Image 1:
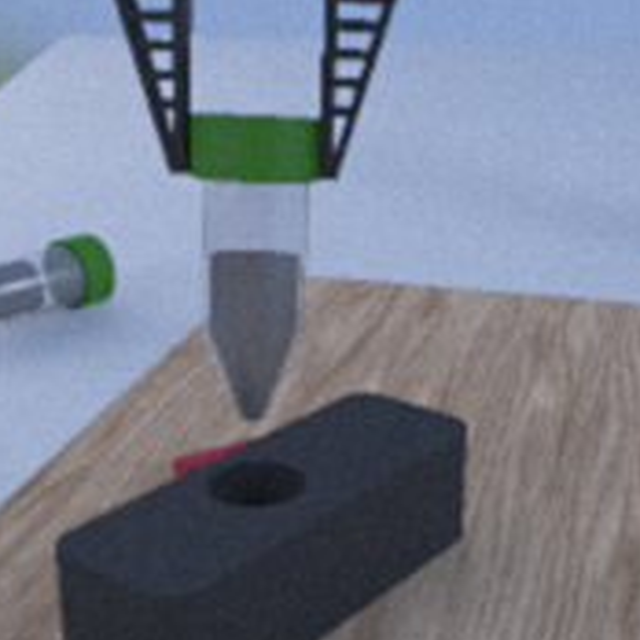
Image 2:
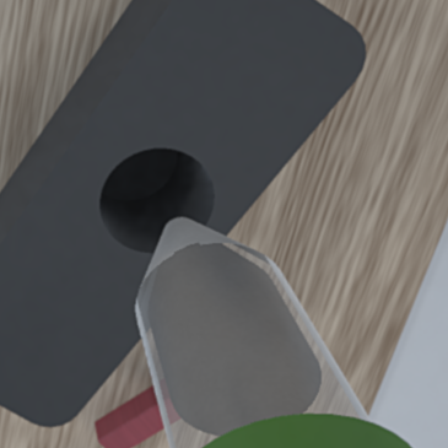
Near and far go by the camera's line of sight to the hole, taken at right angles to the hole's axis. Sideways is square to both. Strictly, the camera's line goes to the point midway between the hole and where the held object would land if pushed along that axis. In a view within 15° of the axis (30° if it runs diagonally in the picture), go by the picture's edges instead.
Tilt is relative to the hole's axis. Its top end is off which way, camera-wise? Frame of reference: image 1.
Away from the camera.
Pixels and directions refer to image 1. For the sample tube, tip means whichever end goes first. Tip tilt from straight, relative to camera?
9° toward the camera.
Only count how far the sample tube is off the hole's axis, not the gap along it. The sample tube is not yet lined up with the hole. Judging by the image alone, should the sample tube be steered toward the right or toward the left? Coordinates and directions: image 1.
Toward the right
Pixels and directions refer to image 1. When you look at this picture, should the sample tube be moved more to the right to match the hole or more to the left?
right
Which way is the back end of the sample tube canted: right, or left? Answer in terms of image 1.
It's canted right.
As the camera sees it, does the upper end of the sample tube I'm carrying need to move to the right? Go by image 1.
No
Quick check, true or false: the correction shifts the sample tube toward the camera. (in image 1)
False
